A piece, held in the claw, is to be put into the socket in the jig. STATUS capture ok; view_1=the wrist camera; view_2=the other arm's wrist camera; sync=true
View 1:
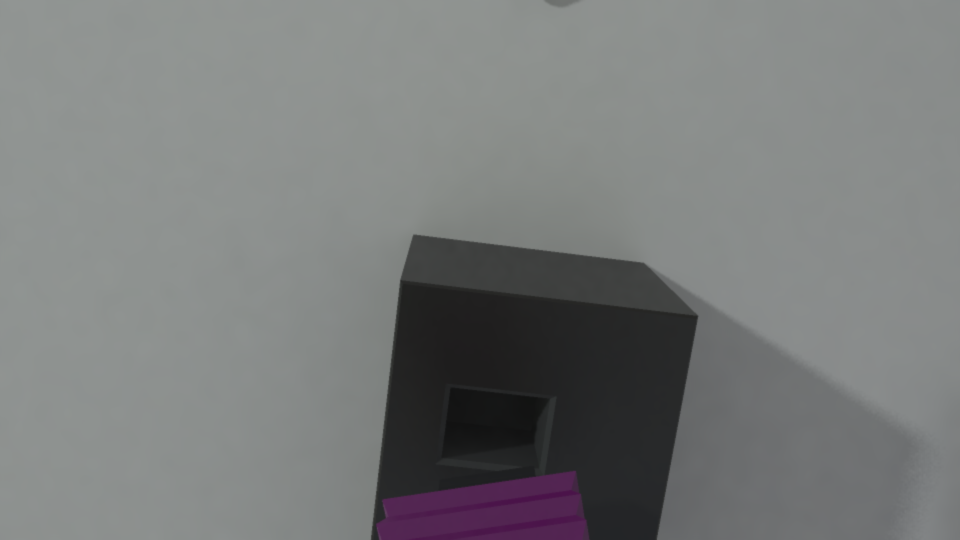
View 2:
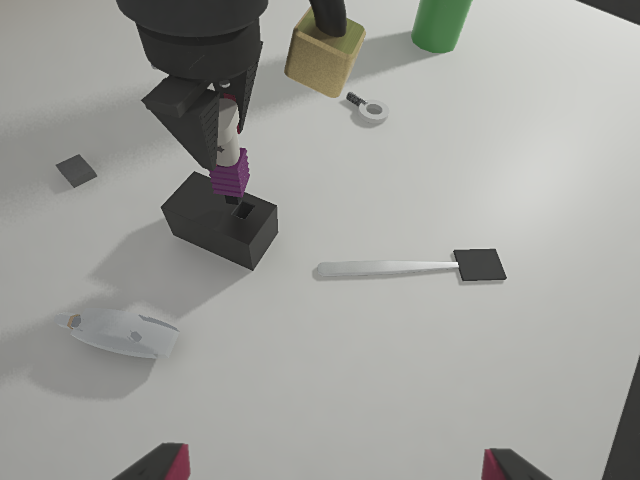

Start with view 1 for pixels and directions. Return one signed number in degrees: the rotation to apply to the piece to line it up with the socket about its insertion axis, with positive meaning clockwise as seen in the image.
17

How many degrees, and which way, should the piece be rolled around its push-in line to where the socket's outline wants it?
17° clockwise.

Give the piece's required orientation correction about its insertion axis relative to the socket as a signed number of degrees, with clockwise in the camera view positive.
17°

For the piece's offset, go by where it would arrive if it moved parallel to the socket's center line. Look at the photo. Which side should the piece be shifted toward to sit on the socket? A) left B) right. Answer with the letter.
B

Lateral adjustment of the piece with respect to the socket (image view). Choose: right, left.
Right

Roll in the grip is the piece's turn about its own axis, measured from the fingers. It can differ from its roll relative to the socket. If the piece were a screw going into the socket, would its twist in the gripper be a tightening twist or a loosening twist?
It would be a loosening twist of 10 degrees.

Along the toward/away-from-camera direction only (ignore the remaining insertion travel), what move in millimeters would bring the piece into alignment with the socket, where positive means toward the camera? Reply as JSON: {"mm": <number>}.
{"mm": 6.1}

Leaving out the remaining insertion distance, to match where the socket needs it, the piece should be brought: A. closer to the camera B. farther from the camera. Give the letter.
A

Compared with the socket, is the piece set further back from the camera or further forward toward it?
Further back

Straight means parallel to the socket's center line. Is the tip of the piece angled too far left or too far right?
Too far right

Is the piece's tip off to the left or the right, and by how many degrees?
The right, 2°
